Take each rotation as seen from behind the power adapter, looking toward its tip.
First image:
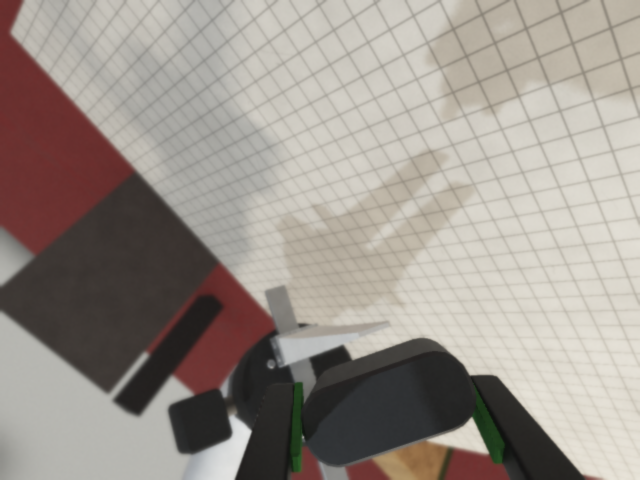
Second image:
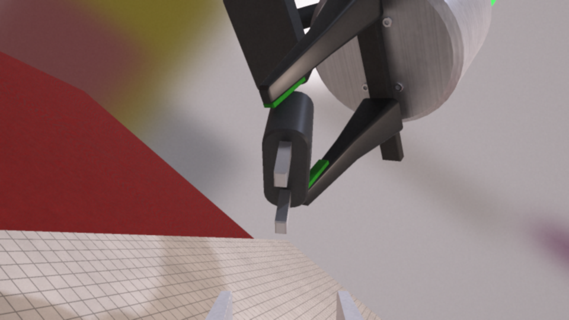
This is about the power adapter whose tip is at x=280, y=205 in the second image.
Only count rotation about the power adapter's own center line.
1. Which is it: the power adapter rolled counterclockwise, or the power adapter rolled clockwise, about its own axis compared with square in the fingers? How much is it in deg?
17 degrees counterclockwise
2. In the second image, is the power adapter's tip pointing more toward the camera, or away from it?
Toward
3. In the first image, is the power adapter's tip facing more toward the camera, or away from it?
Away
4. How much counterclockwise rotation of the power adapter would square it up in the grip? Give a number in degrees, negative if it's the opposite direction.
-17
